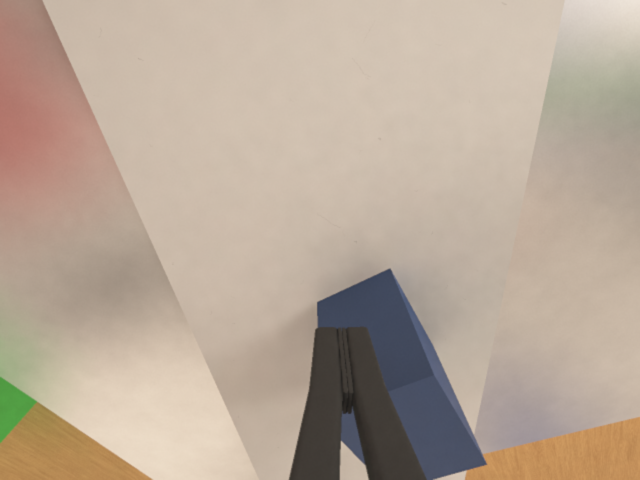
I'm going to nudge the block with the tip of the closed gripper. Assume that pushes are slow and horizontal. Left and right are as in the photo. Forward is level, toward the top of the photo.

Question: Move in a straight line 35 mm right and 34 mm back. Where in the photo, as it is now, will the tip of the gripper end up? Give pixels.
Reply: [409, 387]

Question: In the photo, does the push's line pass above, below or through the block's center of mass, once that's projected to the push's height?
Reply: Above it

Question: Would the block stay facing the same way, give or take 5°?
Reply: No.

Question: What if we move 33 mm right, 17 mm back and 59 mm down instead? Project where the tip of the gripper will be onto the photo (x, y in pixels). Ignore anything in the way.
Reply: [383, 286]

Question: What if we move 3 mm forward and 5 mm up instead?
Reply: [342, 342]

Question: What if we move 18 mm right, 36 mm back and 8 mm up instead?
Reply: [377, 405]
